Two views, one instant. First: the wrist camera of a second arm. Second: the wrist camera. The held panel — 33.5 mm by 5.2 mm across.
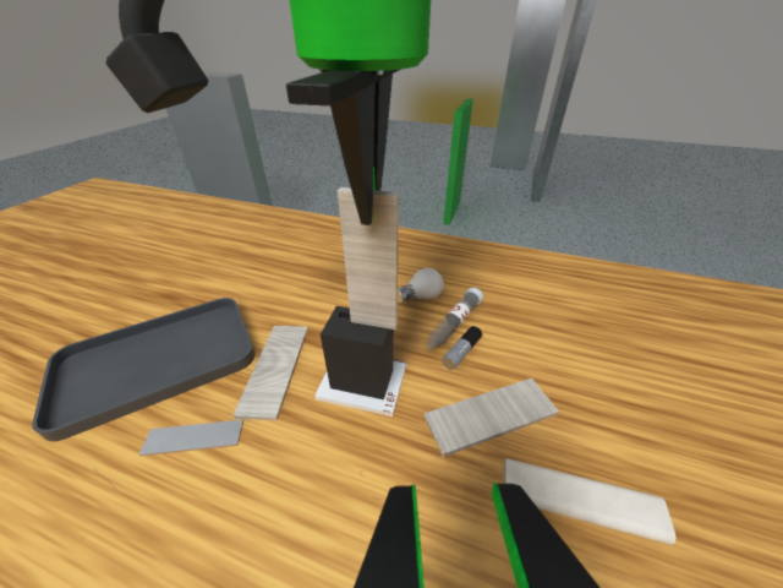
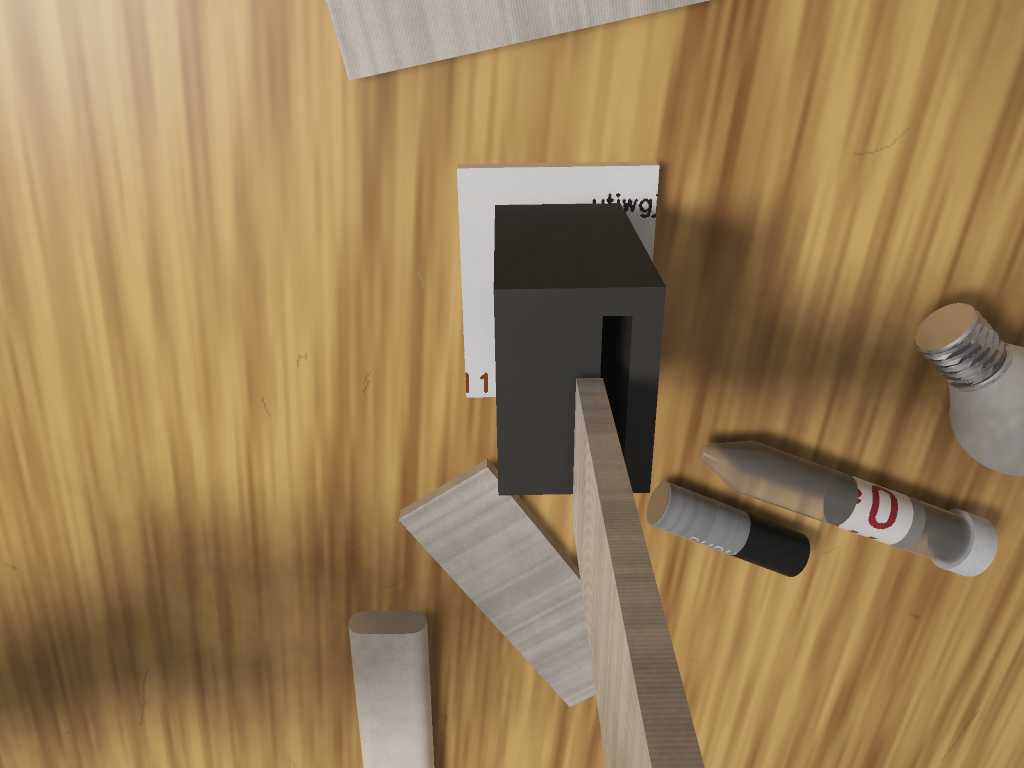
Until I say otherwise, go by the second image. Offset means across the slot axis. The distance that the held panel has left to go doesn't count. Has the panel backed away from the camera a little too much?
Yes
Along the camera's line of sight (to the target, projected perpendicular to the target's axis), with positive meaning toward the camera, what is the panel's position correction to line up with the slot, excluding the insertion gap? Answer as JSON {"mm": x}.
{"mm": 10}
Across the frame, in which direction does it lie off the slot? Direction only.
left
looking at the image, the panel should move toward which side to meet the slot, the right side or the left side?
the right side
